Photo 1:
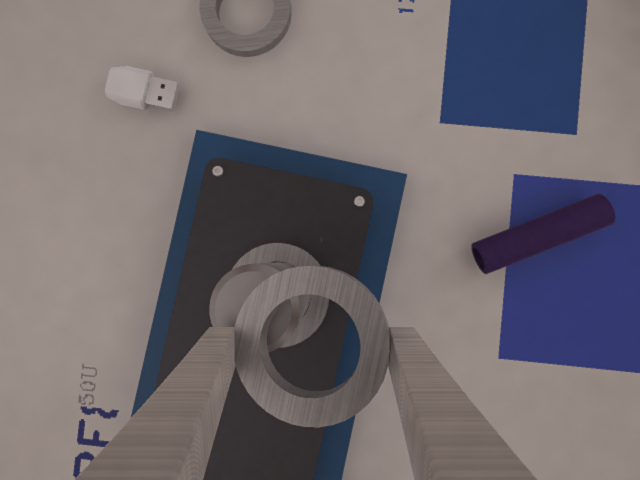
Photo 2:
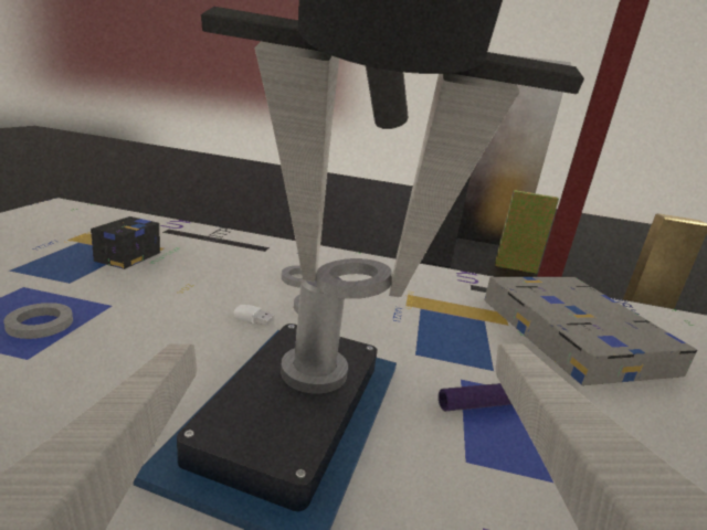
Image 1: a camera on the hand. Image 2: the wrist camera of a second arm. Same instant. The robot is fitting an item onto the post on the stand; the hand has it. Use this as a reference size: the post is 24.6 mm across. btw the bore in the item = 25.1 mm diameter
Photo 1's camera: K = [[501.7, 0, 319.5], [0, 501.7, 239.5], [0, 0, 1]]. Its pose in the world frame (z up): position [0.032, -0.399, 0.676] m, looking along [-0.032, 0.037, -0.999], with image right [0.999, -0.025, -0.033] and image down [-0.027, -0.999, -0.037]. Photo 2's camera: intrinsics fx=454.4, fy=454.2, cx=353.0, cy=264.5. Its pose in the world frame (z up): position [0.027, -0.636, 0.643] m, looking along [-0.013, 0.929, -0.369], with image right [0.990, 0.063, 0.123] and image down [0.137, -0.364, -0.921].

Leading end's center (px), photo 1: (314, 341)
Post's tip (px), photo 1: (253, 309)
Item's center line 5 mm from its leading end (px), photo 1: (310, 345)
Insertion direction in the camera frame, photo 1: [0.03, 0.04, 1.00]
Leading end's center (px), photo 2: (353, 283)
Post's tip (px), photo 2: (324, 280)
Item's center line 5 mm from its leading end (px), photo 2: (353, 274)
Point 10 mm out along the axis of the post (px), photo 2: (325, 263)
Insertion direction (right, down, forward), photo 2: [-0.12, 0.92, 0.37]
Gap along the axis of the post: 4 mm
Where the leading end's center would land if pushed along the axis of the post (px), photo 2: (352, 290)
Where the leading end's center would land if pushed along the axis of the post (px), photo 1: (314, 339)
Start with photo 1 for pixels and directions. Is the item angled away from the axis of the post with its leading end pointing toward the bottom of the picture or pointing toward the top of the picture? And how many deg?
0 degrees
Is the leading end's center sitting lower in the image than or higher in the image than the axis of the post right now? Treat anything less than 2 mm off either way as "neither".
Lower
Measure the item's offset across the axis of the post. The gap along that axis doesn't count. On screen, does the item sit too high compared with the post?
No
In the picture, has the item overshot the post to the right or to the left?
It has overshot to the right.
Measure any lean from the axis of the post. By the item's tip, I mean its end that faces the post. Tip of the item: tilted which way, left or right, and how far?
9° to the right
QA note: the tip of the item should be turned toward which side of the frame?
Left
